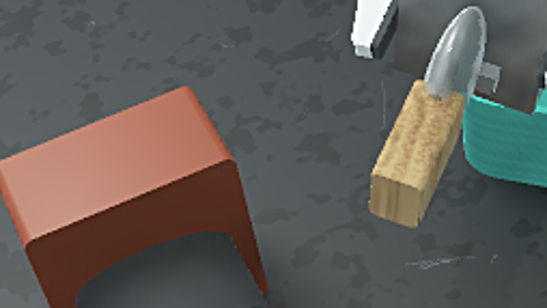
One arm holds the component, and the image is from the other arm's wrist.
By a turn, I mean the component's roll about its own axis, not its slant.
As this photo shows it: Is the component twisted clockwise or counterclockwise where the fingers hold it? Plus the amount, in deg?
clockwise, 12°

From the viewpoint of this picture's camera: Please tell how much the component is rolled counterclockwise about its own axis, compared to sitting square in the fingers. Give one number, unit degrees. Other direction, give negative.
-12

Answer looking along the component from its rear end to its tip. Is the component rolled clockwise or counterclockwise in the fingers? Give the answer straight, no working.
counterclockwise
